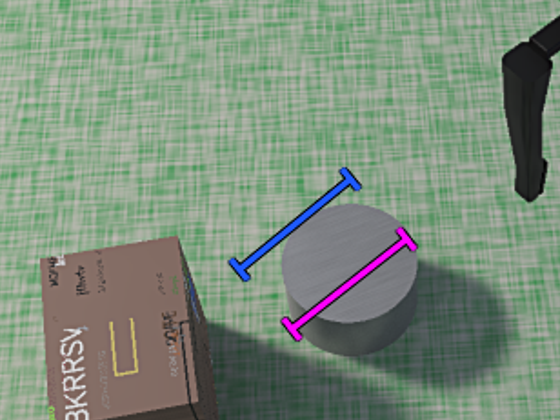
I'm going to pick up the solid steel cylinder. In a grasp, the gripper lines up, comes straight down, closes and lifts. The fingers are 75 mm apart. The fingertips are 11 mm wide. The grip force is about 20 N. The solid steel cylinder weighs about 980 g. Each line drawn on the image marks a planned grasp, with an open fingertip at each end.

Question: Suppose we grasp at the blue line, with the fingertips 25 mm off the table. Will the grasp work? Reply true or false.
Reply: false
